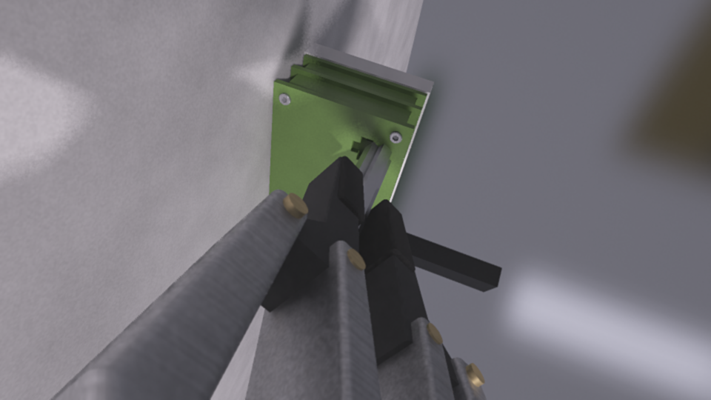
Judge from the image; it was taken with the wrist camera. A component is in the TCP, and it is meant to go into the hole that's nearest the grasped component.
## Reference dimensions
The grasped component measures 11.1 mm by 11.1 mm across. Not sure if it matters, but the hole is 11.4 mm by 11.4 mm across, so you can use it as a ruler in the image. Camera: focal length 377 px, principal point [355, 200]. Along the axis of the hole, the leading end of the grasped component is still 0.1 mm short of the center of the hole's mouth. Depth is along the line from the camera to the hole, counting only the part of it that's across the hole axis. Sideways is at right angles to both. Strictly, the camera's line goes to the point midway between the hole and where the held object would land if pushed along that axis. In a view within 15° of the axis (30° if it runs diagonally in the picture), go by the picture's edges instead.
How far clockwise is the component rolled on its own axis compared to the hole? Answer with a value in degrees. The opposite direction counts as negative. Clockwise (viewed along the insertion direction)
34
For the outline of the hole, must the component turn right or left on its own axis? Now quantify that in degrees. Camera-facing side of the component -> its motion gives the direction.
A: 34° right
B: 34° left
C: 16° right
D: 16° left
B
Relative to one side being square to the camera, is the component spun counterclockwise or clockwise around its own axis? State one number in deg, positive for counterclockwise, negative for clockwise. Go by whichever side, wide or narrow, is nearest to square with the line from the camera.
-26
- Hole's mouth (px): [364, 150]
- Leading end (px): [378, 153]
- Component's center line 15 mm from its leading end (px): [368, 174]
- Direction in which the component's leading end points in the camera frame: [0.30, -0.62, 0.72]
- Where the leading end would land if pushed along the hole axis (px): [379, 153]
